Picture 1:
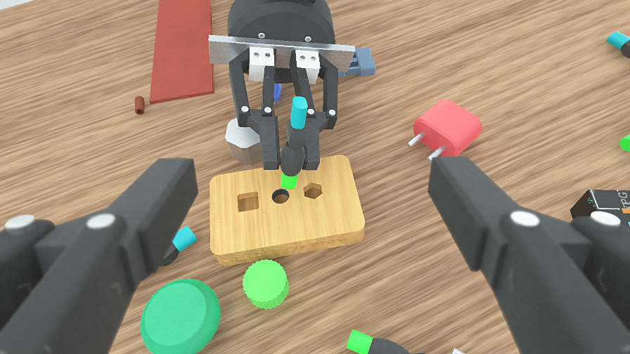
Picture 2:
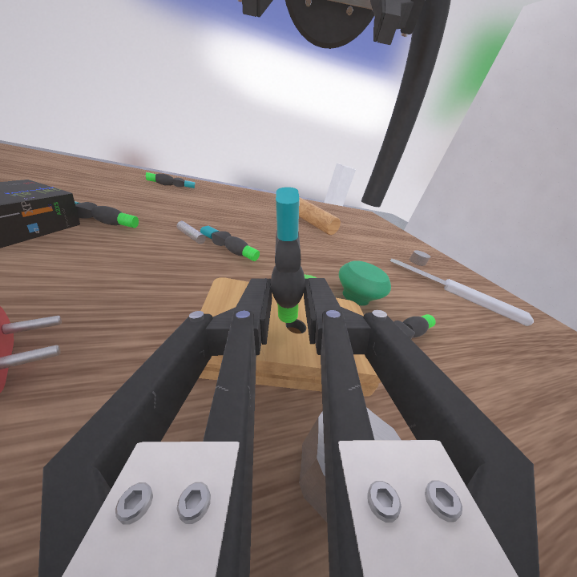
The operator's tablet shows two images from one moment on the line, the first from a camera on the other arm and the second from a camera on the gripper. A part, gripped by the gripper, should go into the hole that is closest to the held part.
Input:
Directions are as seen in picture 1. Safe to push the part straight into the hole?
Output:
No. Swing the part's upper end 15 degrees to the left and 10 degrees nearer to the camera, pivoting on its tip. Shift the part 7 mm to the left and 2 mm nearer to the camera. Then slide it straight in.
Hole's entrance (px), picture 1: (280, 196)
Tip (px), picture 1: (288, 184)
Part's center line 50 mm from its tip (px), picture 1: (297, 124)
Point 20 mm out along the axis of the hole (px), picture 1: (276, 179)
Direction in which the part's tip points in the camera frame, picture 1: [-0.15, 0.74, 0.66]
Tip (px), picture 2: (288, 315)
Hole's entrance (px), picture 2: (296, 325)
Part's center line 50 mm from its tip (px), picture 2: (287, 234)
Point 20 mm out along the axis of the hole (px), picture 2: (305, 298)
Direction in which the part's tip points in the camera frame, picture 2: [0.00, 0.70, 0.71]
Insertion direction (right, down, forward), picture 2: [-0.24, 0.81, 0.54]
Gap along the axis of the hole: 9 mm
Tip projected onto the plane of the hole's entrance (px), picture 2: (284, 327)
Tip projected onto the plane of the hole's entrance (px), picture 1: (289, 191)
